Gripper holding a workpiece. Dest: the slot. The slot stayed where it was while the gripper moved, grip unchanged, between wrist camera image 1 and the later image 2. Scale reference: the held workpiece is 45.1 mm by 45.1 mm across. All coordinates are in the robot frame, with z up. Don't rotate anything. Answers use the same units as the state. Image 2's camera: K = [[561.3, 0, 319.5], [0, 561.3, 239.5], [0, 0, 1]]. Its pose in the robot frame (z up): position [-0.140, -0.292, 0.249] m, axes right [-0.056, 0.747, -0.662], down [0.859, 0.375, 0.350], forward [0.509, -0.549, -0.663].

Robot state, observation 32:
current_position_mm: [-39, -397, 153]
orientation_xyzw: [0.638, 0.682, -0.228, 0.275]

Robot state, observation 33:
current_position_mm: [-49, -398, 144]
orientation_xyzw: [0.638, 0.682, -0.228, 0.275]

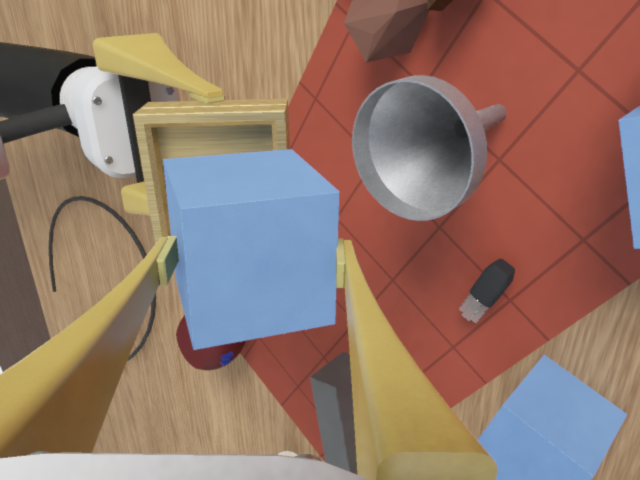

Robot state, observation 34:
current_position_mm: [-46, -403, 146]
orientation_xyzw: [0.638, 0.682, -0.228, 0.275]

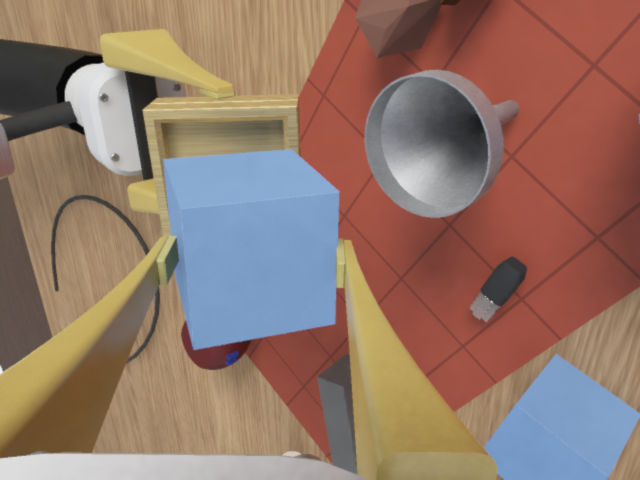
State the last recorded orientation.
[0.638, 0.682, -0.228, 0.275]

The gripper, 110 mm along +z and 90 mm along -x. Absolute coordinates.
[-136, -403, 256]

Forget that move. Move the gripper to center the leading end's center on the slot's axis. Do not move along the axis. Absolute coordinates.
[-48, -408, 150]
